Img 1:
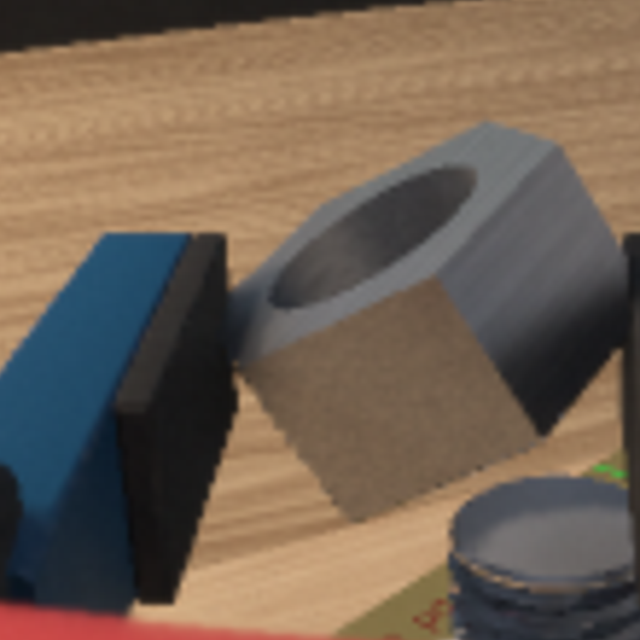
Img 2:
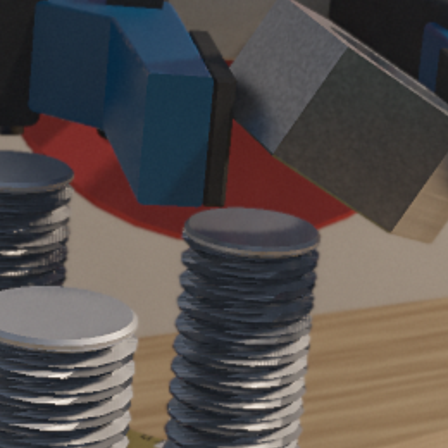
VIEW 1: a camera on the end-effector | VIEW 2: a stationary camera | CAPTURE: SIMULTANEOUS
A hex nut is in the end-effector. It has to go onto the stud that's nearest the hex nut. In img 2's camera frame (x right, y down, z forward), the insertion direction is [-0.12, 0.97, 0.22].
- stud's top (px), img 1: [557, 523]
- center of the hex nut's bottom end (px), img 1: [472, 389]
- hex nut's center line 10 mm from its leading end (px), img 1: [399, 276]
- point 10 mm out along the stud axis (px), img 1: [558, 396]
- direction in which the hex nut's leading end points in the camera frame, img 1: [0.49, 0.80, 0.35]
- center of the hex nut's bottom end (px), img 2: [321, 172]
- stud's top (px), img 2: [253, 226]
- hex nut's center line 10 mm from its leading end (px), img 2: [374, 97]
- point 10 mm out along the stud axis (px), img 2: [261, 140]
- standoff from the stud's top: 8.1 mm
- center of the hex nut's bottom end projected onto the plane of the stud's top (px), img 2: [313, 243]
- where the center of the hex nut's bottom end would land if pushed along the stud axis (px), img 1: [474, 489]
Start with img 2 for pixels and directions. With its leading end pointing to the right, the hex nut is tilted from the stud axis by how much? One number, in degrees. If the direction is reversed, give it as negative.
-29
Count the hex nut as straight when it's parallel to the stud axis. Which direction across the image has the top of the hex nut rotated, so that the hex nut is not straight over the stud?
Right
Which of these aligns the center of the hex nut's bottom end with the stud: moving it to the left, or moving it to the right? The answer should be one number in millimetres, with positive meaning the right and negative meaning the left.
-6.9
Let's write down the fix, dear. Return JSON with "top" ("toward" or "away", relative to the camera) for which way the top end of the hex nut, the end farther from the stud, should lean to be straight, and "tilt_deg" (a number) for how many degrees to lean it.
{"top": "toward", "tilt_deg": 7}
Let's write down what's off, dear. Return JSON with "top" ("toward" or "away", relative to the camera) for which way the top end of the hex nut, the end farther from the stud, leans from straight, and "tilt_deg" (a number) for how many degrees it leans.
{"top": "away", "tilt_deg": 7}
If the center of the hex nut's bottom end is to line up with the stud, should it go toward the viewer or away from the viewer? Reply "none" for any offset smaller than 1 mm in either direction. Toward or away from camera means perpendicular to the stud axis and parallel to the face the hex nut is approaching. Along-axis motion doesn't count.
away
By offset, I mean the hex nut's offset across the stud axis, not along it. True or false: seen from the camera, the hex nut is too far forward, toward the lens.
True
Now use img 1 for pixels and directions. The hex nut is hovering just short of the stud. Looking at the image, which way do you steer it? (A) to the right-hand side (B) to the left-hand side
A
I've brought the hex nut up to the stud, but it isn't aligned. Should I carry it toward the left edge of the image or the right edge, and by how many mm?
The right edge, 6.0 mm
